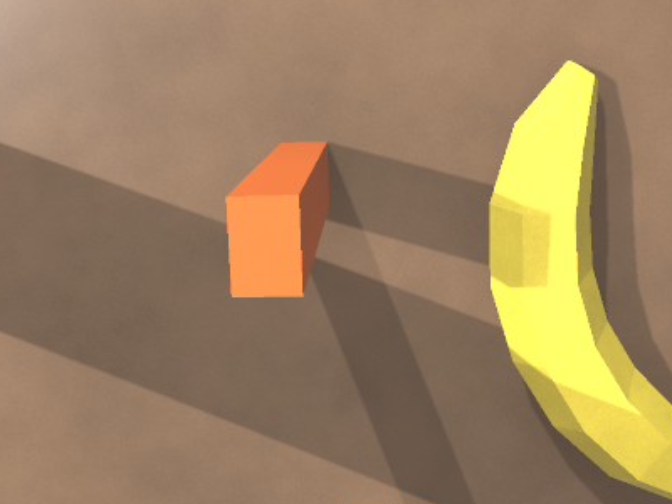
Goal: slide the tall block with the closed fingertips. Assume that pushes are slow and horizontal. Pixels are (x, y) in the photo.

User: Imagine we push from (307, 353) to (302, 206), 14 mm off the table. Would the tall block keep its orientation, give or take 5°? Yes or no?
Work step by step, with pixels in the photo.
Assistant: In the photo, it goes mostly up.
The center of mass is at (289, 202). Projected to the push's height, it's at (301, 181).
The push's line passes through the center of mass.
Pushing up, through the center of mass, slides it with almost no turn.
Answer: Yes
